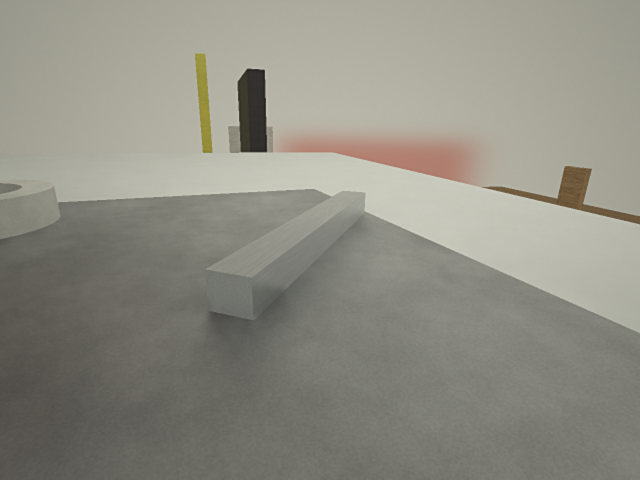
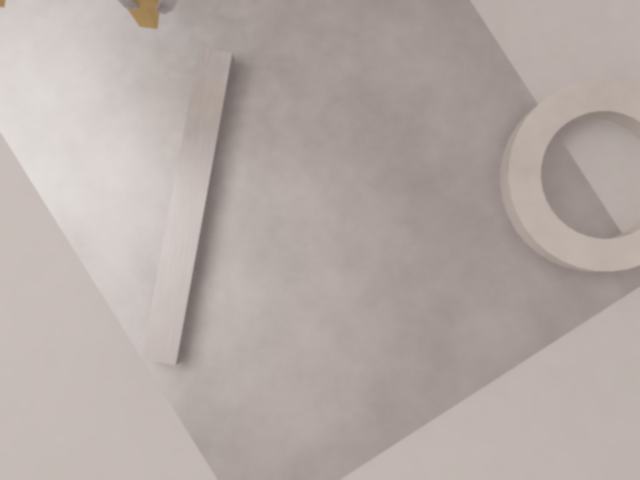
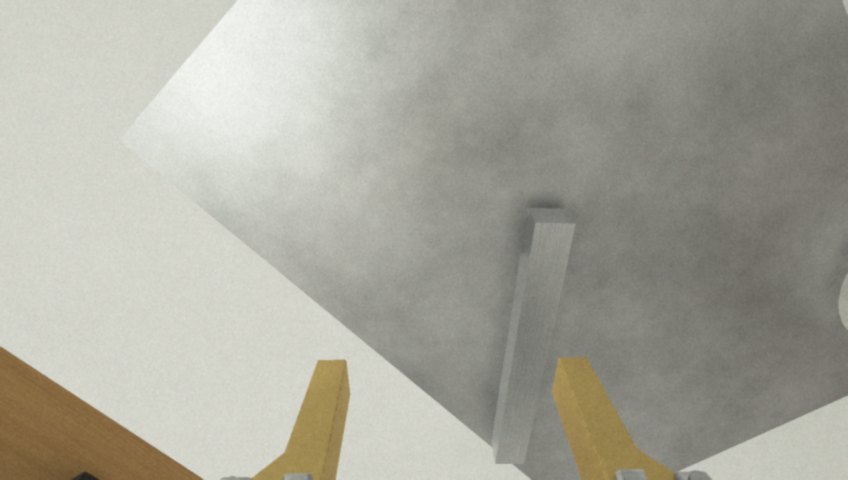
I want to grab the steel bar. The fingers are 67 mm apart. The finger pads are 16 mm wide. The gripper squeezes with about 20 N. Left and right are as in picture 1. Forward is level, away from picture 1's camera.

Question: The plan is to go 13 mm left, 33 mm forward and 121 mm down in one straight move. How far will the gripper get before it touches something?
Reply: About 97 mm
